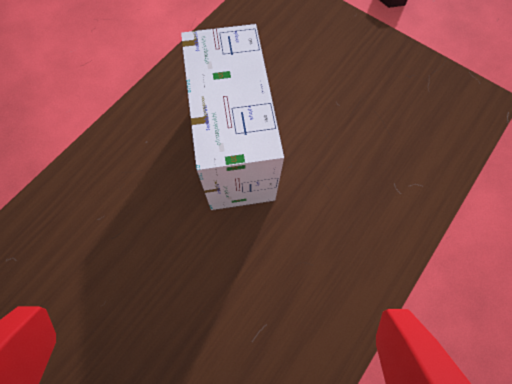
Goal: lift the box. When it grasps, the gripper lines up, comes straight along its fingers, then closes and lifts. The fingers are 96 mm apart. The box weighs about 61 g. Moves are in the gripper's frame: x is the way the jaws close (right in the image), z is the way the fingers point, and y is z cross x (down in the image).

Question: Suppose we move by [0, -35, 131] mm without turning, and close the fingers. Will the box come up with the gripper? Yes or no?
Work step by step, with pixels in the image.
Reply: Open fingertips: [150, 90] and [318, 92]
Their height above the table: 54 mm
Way in: clear.
The fingers overlap it by 26 mm from their tips.
Width at the pads: 49 mm
Once gripped, the pads press on it head-on.
Weight: about 61 g
Center of mass: [232, 123]
The pads can hold that.
Answer: Yes
